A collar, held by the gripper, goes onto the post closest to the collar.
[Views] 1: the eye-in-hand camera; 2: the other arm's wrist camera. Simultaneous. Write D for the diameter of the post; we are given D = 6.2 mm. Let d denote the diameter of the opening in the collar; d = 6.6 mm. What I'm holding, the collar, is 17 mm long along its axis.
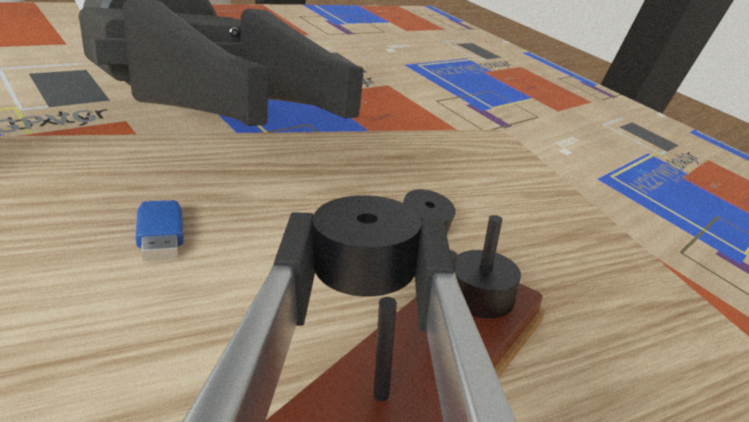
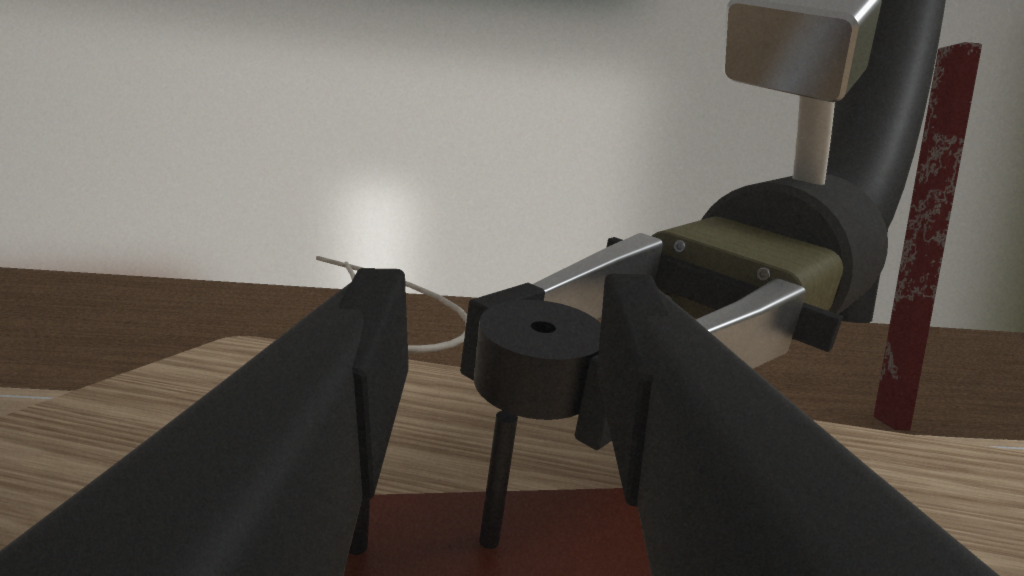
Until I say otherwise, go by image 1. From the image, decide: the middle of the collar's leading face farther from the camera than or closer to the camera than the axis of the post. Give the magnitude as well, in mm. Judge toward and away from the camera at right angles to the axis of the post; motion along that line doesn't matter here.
0 mm
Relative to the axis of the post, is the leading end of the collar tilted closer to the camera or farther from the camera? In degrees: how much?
closer, 1 degree
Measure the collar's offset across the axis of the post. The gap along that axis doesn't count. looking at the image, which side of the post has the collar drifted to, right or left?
left
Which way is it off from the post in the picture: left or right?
Left
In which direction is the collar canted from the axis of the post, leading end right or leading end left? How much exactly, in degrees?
0 degrees
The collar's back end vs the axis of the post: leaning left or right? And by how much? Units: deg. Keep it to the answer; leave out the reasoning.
0 degrees
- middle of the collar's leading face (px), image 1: (365, 265)
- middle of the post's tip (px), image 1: (387, 302)
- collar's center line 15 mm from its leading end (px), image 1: (366, 224)
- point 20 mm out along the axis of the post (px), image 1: (391, 253)
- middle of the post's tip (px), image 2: (506, 416)
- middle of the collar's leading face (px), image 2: (535, 384)
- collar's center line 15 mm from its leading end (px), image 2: (542, 334)
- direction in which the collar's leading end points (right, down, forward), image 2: [-0.10, 0.92, 0.39]
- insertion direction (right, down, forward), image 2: [-0.12, 0.92, 0.37]
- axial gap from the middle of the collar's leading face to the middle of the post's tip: 15 mm
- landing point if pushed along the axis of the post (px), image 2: (528, 430)
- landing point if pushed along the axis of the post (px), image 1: (363, 300)
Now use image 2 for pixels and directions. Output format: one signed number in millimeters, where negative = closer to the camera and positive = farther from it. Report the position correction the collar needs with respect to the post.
5
